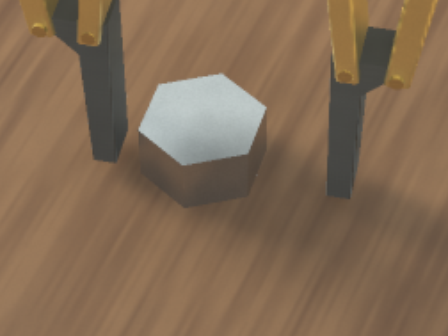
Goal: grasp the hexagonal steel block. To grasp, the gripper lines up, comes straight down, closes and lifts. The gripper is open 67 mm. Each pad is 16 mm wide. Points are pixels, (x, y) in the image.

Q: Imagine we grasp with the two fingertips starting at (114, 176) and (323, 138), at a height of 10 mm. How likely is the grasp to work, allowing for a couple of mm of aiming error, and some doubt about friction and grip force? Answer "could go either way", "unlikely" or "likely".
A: could go either way
